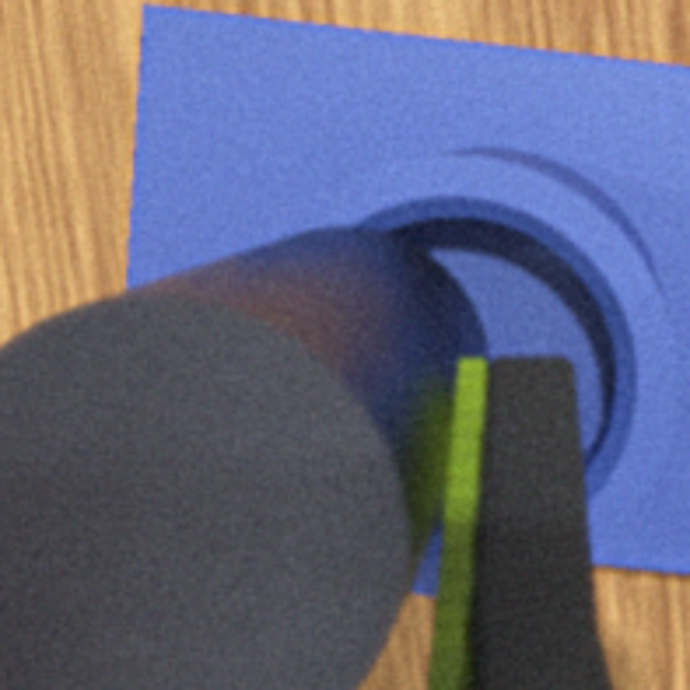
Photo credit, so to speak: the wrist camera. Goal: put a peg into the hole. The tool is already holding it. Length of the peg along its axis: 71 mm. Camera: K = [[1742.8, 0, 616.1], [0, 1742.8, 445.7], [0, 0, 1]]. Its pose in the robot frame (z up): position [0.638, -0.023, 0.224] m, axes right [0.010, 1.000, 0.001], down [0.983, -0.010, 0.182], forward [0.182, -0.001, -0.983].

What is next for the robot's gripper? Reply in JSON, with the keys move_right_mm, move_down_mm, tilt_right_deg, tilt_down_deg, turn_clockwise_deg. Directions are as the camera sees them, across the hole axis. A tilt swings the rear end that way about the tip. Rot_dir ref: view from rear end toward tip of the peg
{"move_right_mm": 10.3, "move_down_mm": 1.1, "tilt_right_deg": 0, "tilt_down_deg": 0, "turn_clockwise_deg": 0}
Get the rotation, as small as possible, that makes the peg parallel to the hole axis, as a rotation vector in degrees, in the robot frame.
[0, 0, 0]
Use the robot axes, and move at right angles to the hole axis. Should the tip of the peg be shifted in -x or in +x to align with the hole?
+x
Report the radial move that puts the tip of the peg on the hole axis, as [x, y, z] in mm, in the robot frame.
[1.2, 10.3, 0.0]
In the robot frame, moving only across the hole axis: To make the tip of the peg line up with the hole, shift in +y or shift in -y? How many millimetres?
+y, 10.3 mm
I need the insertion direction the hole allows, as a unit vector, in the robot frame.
[0.00, 0.00, -1.00]
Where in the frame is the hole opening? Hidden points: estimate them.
(454, 381)
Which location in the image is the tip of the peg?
(347, 370)
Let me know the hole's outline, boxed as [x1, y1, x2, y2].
[291, 217, 617, 540]
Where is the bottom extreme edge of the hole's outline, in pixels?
(456, 540)
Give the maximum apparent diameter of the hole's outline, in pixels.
328 px
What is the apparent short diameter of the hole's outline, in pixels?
319 px
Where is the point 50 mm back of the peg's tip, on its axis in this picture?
(239, 469)
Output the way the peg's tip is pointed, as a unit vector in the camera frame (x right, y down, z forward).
[-0.01, -0.18, 0.98]
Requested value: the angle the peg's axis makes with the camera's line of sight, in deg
11°
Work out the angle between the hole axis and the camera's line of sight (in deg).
10°
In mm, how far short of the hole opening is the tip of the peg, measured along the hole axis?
Hard to tell from nearly end-on: roughly 0 to 3 mm. A look from the side would help.
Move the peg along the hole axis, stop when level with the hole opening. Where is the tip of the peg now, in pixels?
(347, 370)
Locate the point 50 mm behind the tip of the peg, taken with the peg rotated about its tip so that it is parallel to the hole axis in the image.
(236, 472)
